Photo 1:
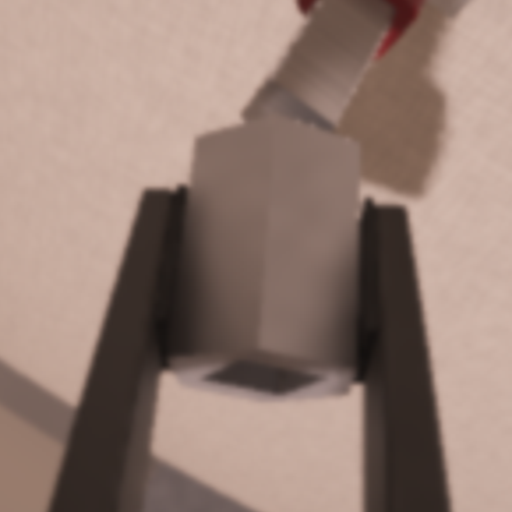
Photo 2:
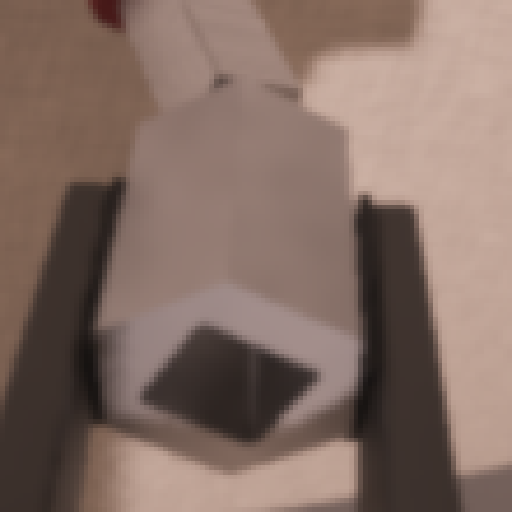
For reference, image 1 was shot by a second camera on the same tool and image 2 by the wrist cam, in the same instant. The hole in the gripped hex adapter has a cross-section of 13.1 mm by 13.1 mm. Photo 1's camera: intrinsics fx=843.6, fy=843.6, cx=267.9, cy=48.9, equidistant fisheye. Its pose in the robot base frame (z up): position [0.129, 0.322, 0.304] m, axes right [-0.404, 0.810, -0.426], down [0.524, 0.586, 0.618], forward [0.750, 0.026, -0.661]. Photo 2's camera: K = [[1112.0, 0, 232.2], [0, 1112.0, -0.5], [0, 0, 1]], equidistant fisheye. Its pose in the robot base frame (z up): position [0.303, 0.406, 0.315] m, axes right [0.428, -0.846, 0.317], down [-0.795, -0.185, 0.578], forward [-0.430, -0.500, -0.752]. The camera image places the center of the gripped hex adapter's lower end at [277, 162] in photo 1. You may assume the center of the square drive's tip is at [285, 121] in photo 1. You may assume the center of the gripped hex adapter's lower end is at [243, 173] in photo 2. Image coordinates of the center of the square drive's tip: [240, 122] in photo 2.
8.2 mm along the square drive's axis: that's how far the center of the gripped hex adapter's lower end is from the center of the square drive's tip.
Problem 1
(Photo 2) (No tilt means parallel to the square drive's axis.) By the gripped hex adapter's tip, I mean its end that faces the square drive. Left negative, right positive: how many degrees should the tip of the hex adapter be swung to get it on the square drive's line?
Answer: -17°
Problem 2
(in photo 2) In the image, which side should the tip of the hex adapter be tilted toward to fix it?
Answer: Left
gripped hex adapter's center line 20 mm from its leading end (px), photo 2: [235, 290]
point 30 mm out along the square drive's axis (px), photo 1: [194, 267]
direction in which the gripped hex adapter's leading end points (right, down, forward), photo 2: [0.05, -0.47, 0.88]
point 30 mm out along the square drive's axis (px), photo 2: [332, 308]
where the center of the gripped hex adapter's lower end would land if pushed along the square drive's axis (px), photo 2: [221, 127]
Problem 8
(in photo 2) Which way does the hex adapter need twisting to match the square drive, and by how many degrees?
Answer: Counterclockwise, 4°
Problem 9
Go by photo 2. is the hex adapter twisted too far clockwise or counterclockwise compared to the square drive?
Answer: clockwise
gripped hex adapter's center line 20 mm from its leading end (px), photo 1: [269, 285]
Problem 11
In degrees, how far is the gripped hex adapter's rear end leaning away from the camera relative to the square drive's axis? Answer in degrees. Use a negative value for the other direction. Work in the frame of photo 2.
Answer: -16
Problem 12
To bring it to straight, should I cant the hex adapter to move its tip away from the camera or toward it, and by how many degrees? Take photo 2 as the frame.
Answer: Tip toward the camera, 16°
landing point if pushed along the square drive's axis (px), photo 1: [299, 125]
